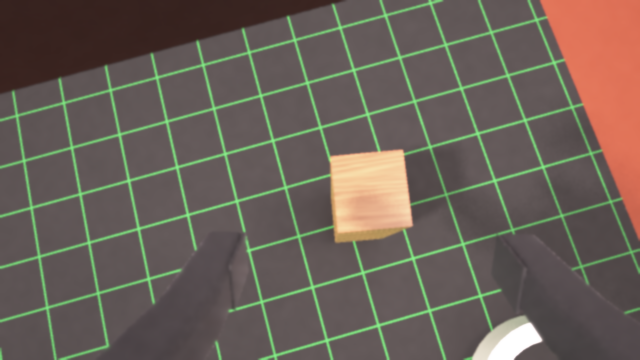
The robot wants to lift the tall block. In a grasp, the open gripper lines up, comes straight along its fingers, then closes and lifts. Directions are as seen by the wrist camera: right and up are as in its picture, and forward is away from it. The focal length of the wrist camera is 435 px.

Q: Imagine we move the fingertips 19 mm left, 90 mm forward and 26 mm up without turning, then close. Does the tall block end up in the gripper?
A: No.

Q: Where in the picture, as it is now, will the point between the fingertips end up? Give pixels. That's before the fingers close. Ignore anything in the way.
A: [306, 164]
